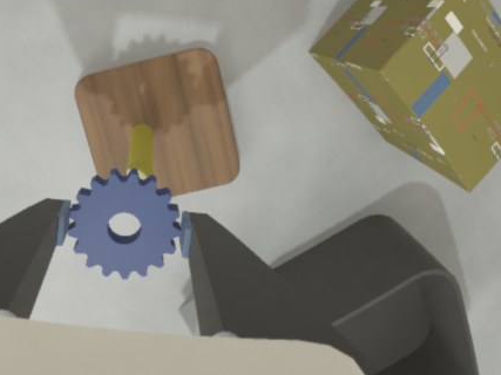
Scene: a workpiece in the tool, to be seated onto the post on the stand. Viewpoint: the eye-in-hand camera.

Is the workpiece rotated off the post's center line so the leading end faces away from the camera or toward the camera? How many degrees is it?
2.3 degrees away

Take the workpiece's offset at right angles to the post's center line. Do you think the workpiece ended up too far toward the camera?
No

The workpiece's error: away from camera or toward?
Away from the camera.

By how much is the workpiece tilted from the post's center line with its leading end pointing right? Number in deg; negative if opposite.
-0.4

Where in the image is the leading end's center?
(124, 220)

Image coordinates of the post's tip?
(140, 173)

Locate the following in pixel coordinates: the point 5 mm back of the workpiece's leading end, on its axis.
(124, 226)

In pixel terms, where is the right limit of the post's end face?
(153, 174)

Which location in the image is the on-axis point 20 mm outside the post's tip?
(139, 192)

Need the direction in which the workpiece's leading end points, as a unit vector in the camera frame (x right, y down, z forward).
[0.03, -0.28, 0.96]

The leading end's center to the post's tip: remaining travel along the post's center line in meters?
0.0181 m

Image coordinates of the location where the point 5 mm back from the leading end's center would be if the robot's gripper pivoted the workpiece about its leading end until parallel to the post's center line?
(124, 226)

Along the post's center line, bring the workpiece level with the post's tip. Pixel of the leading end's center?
(127, 201)
